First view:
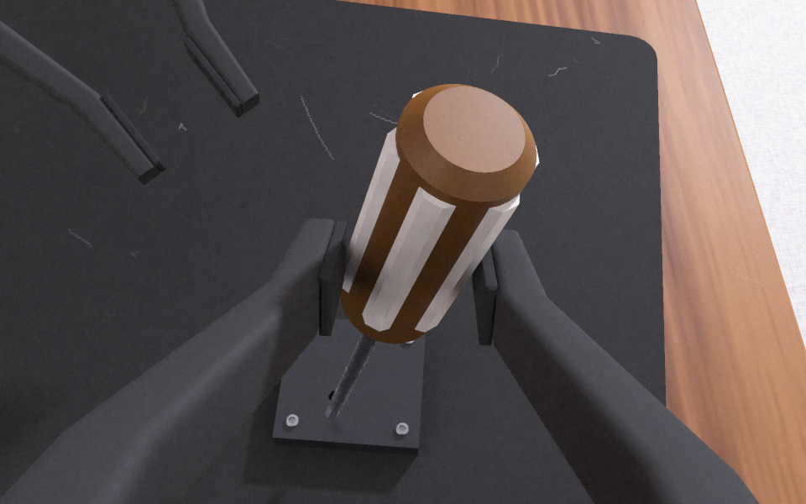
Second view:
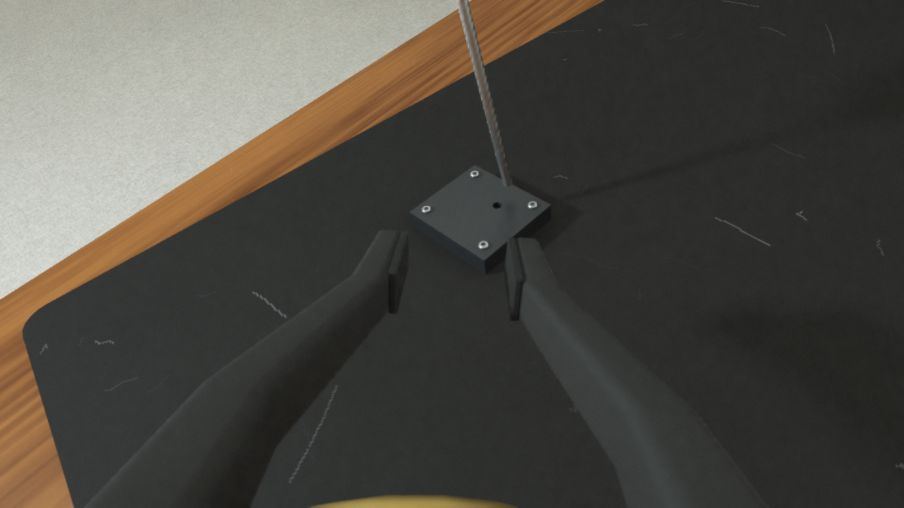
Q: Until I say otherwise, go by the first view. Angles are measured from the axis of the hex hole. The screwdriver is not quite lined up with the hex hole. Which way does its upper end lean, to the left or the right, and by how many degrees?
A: To the right, 12°
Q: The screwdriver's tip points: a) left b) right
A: a
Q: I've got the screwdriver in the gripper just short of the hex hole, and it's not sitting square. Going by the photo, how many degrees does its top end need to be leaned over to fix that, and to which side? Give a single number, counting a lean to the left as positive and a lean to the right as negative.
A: 12°
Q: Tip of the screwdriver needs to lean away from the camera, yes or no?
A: No
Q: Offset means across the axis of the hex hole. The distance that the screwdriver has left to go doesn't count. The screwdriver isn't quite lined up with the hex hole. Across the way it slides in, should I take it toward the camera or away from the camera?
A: away
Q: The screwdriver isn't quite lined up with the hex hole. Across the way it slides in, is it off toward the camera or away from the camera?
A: toward
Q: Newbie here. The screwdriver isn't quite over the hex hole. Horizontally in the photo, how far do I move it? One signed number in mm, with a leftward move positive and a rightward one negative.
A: -2.2 mm
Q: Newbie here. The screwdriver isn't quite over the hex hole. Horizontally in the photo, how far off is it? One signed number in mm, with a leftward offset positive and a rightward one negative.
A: +2.2 mm
